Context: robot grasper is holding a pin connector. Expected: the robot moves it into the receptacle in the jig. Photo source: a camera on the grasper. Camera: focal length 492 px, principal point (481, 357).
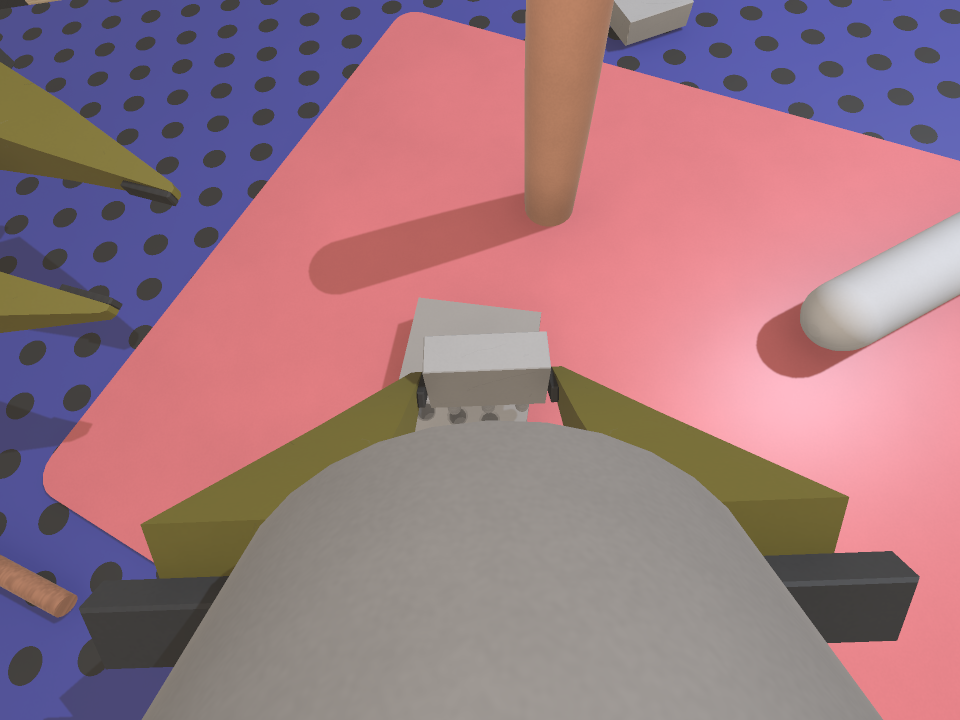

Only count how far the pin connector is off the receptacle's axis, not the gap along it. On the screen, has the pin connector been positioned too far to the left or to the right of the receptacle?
It has been positioned too far to the right.
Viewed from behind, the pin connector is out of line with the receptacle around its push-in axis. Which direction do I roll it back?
Clockwise
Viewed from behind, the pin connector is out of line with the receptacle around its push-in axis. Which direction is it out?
Counterclockwise
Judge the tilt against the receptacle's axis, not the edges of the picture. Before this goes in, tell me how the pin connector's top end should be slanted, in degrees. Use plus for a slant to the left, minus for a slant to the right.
+4°
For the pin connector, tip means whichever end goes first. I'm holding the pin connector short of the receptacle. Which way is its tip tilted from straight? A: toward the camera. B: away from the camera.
A
